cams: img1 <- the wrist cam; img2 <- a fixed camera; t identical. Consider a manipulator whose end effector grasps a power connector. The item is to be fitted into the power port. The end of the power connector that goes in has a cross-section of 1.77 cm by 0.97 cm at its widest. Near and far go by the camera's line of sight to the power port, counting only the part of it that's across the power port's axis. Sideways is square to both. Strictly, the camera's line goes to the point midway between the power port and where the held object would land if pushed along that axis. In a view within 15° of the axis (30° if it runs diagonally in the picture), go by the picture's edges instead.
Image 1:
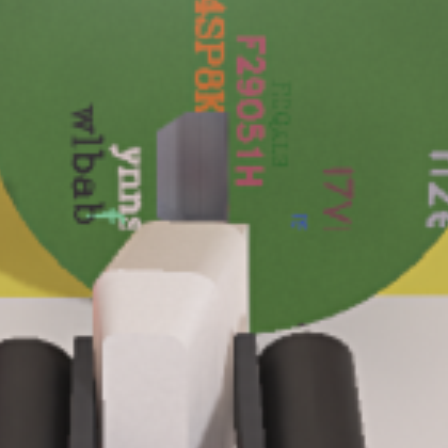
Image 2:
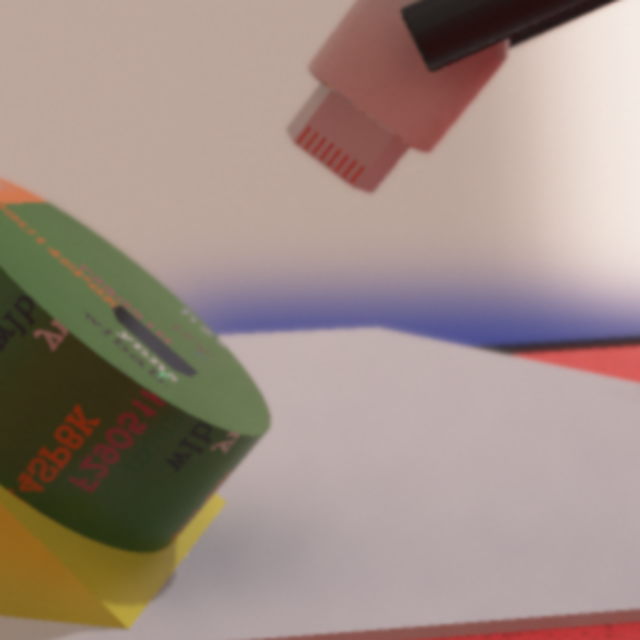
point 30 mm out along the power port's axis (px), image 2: (258, 210)
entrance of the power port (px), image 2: (152, 341)

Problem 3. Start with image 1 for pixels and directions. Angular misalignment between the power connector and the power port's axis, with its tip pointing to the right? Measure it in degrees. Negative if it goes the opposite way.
11

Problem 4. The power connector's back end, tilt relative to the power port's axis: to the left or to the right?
left
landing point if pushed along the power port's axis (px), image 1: (197, 200)
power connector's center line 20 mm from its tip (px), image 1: (176, 352)
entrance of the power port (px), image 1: (193, 174)

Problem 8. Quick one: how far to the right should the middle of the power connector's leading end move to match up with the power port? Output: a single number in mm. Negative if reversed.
-0.6
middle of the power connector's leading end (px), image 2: (328, 161)
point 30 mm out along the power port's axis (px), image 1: (198, 231)
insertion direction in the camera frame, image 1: [-0.02, -0.29, 0.96]
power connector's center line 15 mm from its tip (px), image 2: (383, 90)

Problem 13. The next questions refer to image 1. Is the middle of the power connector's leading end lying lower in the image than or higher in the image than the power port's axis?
lower

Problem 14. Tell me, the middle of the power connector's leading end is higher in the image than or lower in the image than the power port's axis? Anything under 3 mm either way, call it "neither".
lower
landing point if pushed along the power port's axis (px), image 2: (169, 355)

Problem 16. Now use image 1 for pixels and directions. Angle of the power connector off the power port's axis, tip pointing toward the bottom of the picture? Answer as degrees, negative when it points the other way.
0
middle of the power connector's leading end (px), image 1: (207, 295)

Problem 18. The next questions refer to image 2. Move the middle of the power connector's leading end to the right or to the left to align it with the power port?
left

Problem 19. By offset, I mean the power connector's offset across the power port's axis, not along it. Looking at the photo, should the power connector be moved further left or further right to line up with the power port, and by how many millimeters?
Further left, 3.9 mm
